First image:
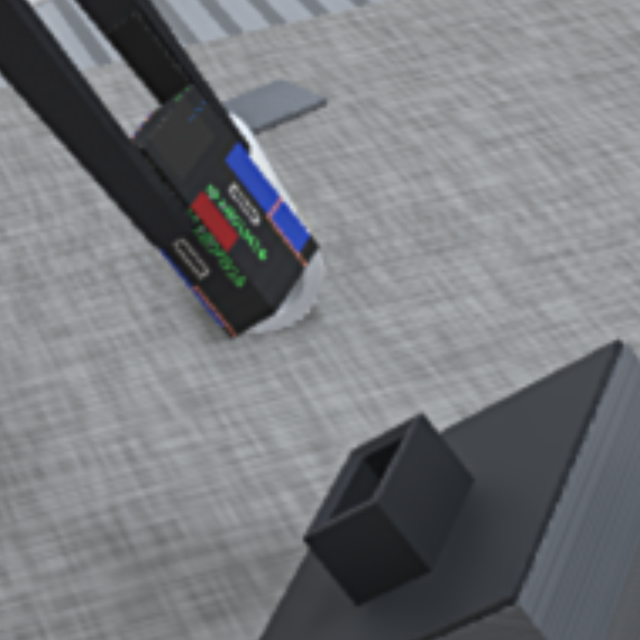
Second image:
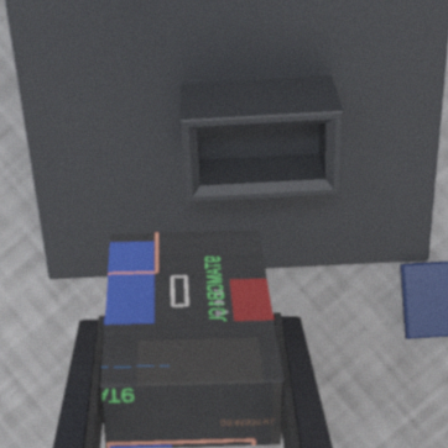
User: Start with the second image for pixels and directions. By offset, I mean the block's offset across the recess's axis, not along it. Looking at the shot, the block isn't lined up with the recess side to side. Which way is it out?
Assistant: Left
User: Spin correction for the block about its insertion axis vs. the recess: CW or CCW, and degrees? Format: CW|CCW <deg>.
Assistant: CCW 2
